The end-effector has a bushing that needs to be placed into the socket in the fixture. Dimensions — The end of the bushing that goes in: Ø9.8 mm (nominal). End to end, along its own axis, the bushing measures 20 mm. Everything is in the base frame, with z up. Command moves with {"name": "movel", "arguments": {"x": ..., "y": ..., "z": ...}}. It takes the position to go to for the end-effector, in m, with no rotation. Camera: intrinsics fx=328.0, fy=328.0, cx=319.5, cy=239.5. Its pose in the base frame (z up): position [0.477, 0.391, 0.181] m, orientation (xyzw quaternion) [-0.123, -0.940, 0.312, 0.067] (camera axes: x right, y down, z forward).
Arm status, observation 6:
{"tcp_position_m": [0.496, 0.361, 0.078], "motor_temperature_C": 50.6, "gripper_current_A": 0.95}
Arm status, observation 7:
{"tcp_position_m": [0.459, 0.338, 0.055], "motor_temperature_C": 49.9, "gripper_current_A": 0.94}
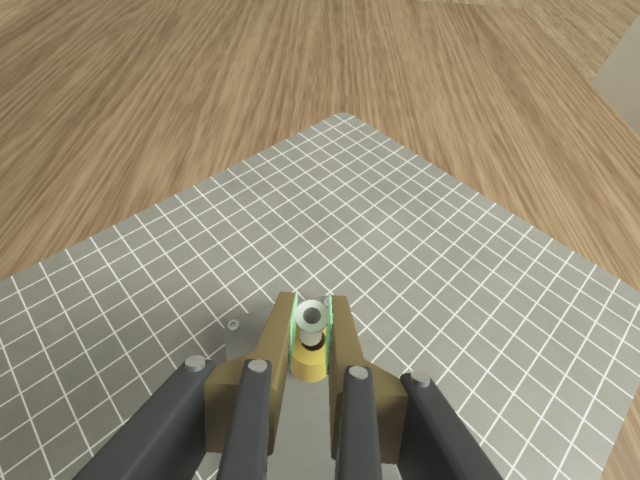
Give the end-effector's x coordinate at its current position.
0.459

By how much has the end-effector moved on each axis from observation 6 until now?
[-0.037, -0.023, -0.023]

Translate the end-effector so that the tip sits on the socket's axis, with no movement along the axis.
{"name": "movel", "arguments": {"x": 0.458, "y": 0.339, "z": 0.055}}
